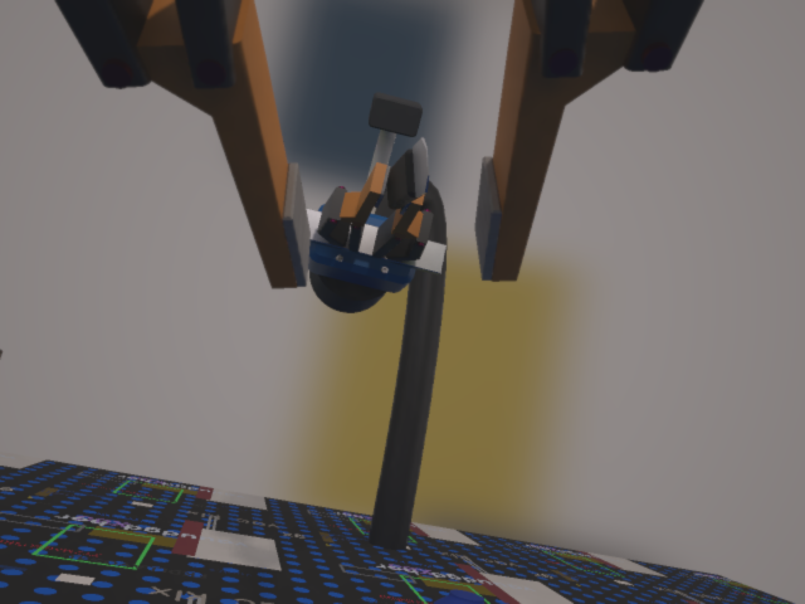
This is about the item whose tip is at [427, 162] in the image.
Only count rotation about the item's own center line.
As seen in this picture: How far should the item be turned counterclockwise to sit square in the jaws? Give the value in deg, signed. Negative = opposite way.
-18
